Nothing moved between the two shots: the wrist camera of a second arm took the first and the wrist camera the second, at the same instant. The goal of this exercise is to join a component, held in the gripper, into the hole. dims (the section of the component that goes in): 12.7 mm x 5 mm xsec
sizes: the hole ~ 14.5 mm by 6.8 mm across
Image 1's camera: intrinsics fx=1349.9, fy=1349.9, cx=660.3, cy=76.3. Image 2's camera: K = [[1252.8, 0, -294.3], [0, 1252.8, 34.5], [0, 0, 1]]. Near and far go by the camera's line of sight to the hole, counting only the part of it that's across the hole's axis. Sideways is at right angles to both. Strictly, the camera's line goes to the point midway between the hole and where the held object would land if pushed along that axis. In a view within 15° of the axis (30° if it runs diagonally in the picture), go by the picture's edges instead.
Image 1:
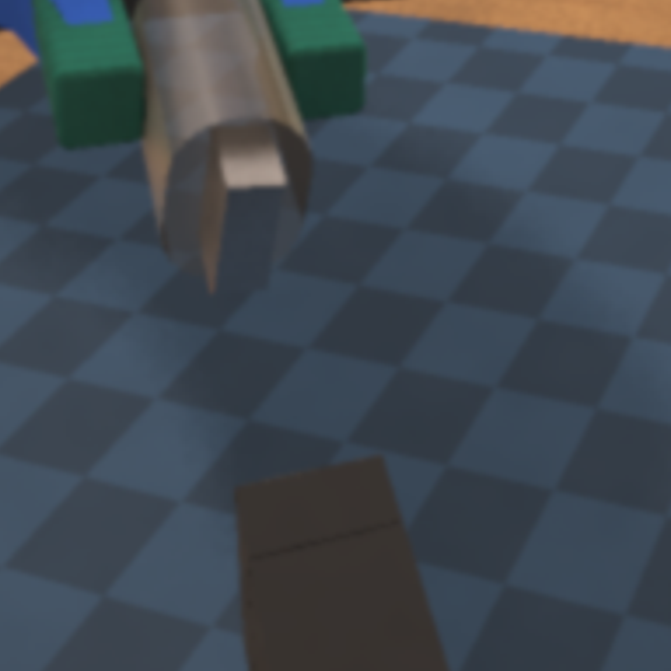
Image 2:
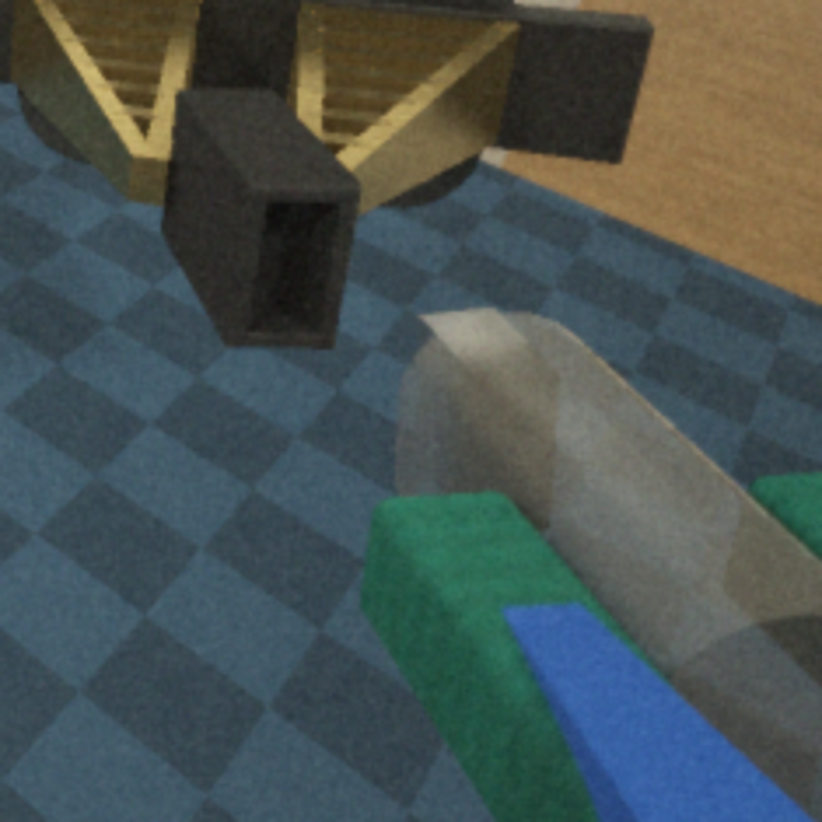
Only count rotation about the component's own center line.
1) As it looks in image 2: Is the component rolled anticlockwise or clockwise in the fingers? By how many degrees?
5.6 degrees anticlockwise

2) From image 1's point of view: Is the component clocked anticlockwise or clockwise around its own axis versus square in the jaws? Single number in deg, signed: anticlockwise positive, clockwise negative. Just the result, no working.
-5.6

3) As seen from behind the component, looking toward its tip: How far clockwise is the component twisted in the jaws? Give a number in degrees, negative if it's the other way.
-5.6
